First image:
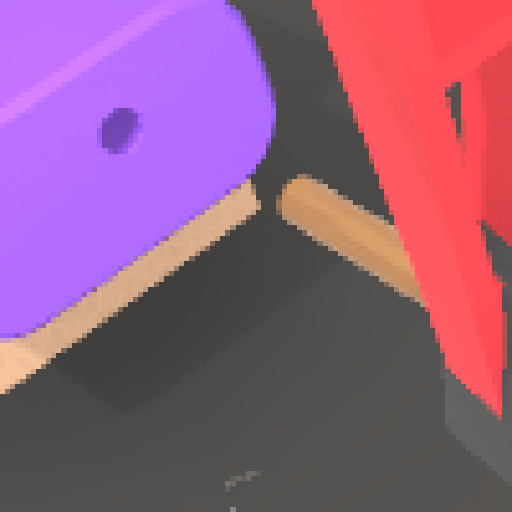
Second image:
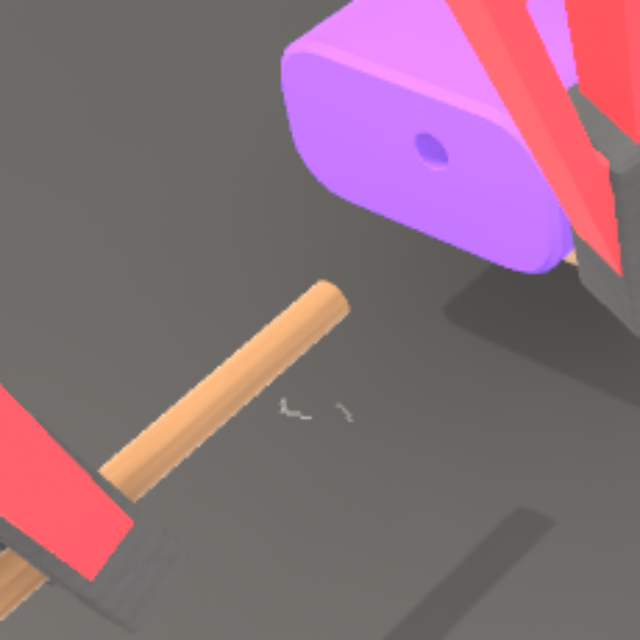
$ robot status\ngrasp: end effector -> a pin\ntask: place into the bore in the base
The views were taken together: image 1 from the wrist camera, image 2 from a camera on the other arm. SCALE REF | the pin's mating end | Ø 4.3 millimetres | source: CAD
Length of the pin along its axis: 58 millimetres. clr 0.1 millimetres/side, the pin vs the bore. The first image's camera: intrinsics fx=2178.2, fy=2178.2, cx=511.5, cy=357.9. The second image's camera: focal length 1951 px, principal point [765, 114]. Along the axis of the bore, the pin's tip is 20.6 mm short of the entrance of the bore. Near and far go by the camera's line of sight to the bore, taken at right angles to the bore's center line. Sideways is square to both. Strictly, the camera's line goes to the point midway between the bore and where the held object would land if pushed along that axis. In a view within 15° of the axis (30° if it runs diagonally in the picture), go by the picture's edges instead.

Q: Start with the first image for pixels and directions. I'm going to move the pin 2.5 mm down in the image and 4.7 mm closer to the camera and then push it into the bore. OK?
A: Yes. It's already straight, so go ahead.
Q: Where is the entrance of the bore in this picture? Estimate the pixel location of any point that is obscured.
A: [122, 131]
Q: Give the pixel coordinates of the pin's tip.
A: [299, 199]
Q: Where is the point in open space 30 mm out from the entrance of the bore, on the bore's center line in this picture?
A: [311, 241]
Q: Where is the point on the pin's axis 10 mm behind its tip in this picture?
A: [369, 242]
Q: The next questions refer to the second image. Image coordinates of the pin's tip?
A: [332, 298]
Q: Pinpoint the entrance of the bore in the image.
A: [430, 151]
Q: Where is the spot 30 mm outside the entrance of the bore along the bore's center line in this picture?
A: [223, 316]
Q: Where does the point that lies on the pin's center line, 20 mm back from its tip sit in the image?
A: [182, 429]
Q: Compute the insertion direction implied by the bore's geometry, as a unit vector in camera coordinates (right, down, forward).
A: [0.54, -0.50, 0.68]
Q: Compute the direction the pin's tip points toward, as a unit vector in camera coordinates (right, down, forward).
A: [0.54, -0.53, 0.65]
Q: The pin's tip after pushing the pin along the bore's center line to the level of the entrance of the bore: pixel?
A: [467, 186]
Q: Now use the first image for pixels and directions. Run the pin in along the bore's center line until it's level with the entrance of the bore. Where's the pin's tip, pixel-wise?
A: [172, 128]
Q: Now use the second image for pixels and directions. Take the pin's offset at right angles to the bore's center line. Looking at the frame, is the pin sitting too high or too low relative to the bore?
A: Too low
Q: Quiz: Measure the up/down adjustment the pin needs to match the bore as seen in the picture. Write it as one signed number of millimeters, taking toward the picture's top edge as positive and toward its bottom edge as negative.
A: +5.2 mm
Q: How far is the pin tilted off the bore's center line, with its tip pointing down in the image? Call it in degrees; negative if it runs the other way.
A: -1
